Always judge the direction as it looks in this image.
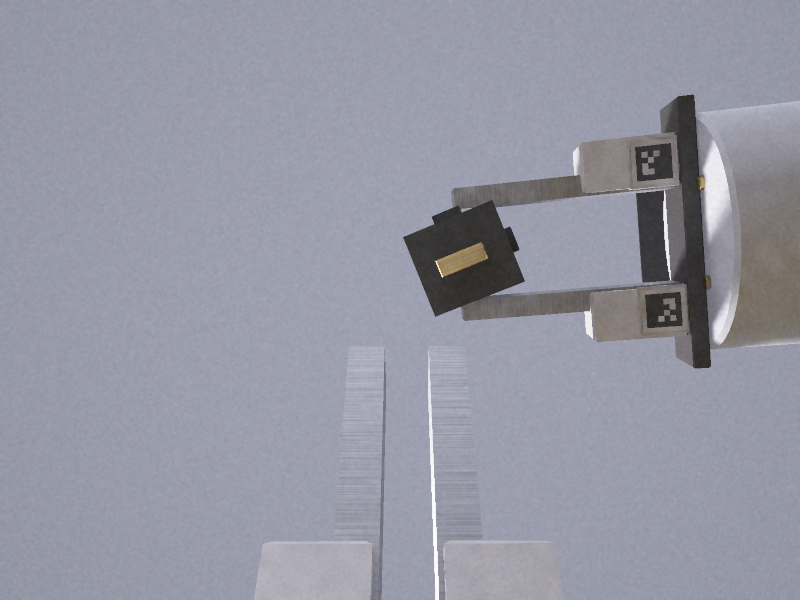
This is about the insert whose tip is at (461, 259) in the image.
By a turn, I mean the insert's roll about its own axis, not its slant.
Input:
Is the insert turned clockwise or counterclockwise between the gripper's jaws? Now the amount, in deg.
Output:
Counterclockwise, 17°
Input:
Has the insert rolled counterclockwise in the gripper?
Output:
Yes
